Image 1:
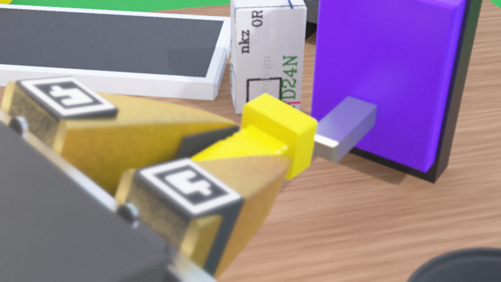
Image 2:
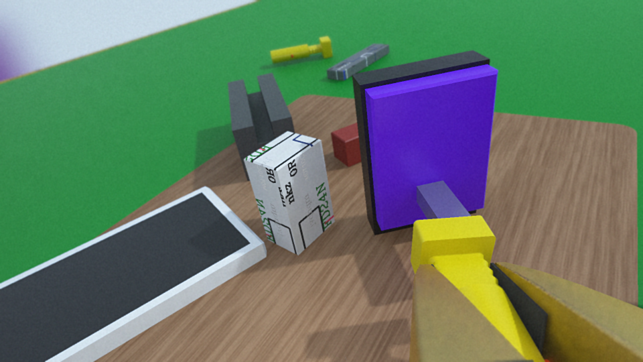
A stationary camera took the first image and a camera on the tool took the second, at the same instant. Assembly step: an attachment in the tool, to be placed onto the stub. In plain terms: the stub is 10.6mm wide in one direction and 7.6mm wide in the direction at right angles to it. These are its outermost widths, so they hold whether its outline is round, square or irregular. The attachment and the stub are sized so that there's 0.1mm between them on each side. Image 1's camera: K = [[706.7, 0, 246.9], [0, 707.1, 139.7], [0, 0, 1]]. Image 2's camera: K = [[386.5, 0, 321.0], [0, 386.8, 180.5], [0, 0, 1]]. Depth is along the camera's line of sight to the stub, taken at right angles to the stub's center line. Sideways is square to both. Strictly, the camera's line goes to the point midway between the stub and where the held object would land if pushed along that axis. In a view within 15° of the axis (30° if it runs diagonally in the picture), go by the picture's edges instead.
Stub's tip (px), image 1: [320, 149]
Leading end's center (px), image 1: [287, 129]
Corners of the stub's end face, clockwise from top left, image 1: [309, 137], [333, 146], [331, 161], [308, 152]
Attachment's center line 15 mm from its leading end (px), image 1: [254, 150]
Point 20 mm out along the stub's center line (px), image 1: [286, 182]
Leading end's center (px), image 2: [445, 239]
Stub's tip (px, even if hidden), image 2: [462, 238]
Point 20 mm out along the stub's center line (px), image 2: [494, 283]
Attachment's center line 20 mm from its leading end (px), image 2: [469, 290]
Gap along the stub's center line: 5.8 mm
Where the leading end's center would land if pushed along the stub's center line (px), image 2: [437, 227]
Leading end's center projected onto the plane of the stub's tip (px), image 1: [296, 121]
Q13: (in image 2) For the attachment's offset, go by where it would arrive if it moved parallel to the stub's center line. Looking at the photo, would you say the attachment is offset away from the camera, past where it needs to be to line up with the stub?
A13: No
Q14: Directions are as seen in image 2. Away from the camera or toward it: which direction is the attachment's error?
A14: Toward the camera.
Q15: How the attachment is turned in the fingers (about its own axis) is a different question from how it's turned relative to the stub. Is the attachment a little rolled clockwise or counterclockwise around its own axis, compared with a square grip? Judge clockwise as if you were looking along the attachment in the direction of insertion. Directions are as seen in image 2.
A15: Counterclockwise
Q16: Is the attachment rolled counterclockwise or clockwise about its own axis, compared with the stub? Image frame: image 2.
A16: Clockwise
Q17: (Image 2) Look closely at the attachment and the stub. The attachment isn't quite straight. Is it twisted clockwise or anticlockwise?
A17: clockwise
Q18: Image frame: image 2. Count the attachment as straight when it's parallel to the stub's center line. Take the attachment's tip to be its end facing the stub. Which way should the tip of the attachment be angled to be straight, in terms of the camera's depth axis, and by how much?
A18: Toward the camera, 3.9°
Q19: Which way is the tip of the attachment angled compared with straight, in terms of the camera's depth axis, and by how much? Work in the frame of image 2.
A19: Away from the camera, 3.9°
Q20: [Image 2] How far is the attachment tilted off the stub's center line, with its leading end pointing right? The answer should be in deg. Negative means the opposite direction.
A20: 5.1
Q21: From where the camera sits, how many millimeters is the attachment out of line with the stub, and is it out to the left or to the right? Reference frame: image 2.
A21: 4.8 mm, to the left
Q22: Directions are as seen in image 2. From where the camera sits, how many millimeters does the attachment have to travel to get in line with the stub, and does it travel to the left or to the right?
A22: 4.8 mm, to the right
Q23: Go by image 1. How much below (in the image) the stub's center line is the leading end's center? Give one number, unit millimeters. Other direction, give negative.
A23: -11.1
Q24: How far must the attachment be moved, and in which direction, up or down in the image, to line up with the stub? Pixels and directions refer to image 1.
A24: 11.1 mm down
